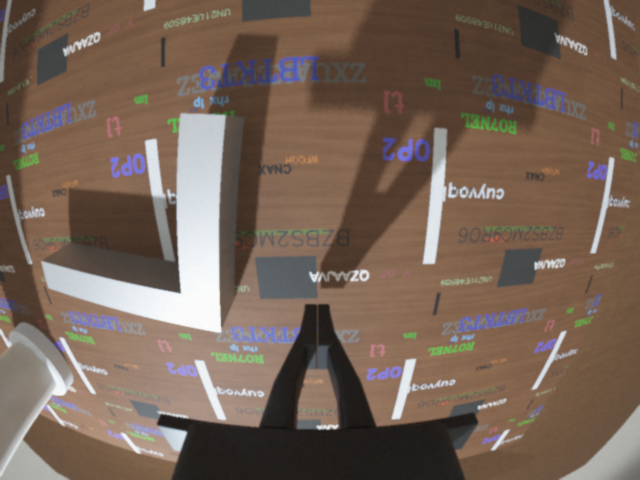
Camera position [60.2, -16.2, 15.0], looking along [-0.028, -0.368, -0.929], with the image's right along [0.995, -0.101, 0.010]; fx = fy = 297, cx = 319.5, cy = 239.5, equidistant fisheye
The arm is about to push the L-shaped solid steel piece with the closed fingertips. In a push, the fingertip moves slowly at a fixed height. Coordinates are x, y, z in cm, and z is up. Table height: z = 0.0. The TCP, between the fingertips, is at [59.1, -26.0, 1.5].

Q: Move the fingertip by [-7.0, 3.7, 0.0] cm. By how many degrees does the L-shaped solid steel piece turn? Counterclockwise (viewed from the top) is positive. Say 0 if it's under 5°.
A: 0
